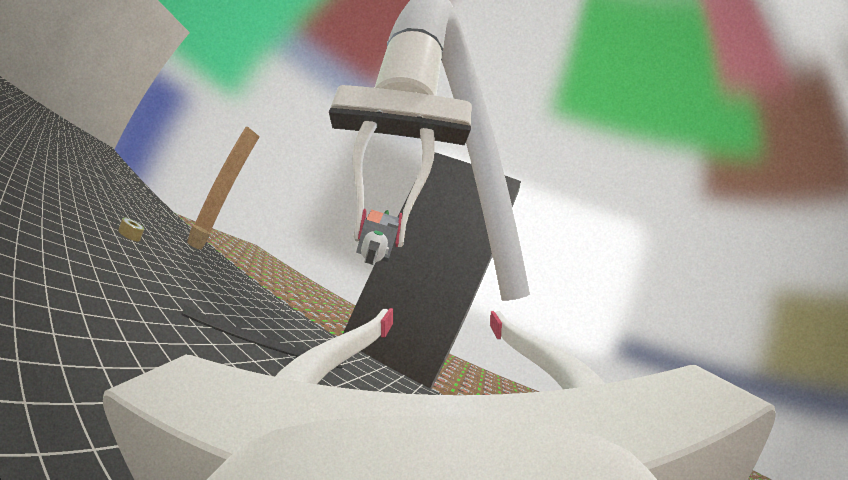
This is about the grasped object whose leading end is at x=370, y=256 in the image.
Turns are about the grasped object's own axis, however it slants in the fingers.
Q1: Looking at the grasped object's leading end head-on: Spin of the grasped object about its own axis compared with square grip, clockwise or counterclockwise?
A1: Clockwise

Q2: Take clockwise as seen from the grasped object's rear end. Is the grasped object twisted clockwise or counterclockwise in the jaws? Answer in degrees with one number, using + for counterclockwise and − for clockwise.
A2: 10

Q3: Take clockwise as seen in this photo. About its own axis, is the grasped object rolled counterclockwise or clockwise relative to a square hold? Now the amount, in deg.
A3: Clockwise, 10°

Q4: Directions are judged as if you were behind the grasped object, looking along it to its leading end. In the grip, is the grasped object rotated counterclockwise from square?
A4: Yes
